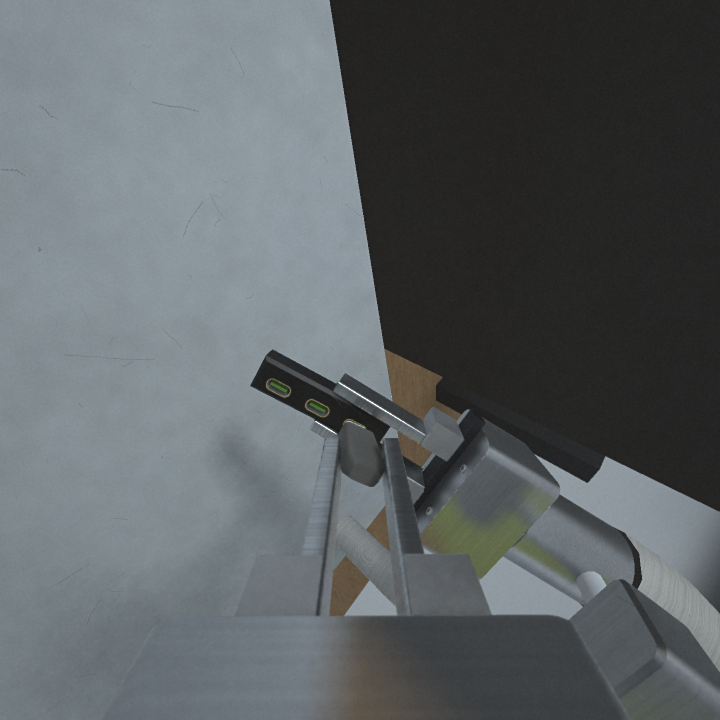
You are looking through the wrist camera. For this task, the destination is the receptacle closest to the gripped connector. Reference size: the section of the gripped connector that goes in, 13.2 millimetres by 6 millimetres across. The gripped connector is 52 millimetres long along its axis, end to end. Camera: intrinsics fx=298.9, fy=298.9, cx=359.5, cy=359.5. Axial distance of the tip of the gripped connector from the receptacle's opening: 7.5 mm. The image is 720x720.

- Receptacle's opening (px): x=354, y=427
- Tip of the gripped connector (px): x=354, y=428
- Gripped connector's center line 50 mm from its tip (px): x=364, y=472
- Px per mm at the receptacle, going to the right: 1.6
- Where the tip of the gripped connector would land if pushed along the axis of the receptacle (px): x=354, y=421

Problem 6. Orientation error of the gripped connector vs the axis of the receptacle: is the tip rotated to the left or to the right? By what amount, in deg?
Left, 6°

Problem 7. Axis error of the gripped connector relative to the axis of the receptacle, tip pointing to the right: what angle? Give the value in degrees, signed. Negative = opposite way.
-6

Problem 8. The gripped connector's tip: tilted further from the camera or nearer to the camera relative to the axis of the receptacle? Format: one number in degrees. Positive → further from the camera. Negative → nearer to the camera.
+8

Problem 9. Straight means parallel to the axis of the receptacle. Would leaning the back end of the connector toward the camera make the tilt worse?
Yes

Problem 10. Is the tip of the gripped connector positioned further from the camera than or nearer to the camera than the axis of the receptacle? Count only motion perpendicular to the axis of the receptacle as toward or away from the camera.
Nearer

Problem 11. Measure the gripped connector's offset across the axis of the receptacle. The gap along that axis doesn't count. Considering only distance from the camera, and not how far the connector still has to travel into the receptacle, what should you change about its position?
Move it farther from the camera

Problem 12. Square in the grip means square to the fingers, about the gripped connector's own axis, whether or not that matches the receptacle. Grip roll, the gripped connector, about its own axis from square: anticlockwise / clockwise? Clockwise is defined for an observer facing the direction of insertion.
Clockwise
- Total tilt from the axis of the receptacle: 10°
